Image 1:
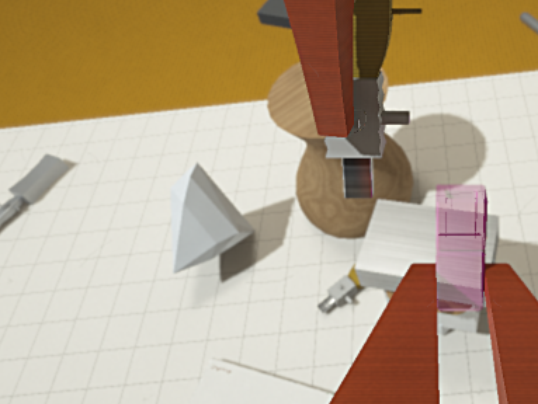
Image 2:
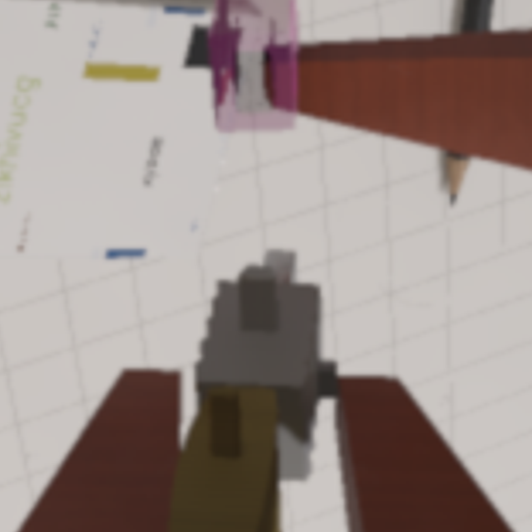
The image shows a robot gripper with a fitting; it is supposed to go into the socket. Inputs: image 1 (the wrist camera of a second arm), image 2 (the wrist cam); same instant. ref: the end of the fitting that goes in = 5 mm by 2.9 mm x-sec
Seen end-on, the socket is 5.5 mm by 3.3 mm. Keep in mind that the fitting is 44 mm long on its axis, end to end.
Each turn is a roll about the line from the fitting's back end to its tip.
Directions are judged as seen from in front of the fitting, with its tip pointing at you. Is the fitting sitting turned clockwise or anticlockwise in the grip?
Clockwise
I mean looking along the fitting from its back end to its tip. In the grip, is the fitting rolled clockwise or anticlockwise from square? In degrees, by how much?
Anticlockwise, 4.8 degrees
